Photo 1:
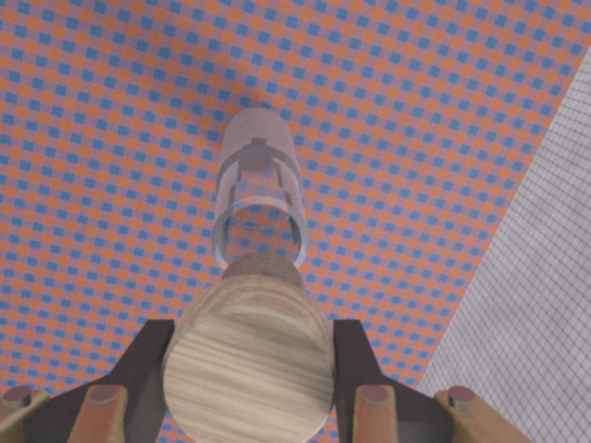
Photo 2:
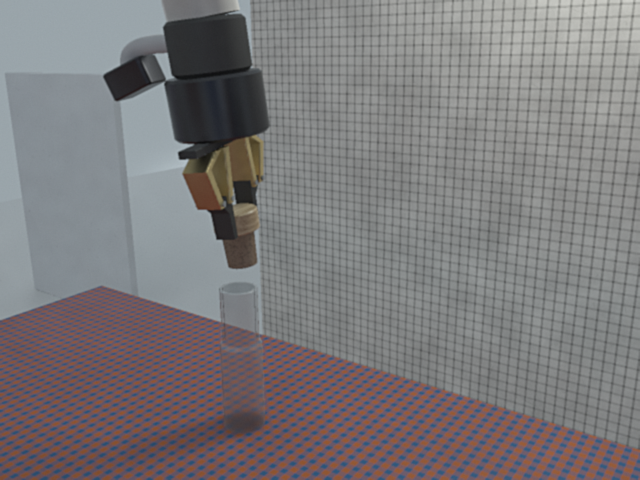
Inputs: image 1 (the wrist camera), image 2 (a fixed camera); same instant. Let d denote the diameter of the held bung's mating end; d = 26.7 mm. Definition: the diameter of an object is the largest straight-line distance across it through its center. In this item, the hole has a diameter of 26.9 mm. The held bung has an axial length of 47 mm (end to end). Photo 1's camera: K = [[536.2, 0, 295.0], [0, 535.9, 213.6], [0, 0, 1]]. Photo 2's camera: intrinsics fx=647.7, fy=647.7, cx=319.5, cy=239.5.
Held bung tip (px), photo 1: (261, 290)
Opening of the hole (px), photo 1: (260, 242)
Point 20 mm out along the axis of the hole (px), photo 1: (261, 272)
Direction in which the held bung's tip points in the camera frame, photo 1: [0.00, -0.30, 0.95]
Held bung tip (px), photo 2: (242, 263)
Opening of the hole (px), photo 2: (238, 287)
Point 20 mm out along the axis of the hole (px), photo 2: (237, 265)
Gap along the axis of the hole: 21.7 mm
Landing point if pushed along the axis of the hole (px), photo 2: (243, 288)
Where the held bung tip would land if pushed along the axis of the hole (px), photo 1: (261, 256)
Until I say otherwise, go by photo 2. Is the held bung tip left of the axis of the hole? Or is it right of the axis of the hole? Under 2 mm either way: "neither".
Right
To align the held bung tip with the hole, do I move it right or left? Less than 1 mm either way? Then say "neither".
Left
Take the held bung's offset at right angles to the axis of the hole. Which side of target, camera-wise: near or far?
Near.
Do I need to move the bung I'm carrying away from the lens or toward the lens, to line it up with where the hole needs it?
I need to move it away from the lens.
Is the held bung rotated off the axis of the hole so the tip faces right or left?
Right
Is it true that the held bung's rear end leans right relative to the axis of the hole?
No
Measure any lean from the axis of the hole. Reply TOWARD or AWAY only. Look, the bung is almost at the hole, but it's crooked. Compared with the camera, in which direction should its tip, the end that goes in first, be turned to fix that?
TOWARD
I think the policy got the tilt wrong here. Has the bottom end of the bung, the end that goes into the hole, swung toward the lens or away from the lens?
away
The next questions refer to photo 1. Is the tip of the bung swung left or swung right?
It's swung right.
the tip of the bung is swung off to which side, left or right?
right
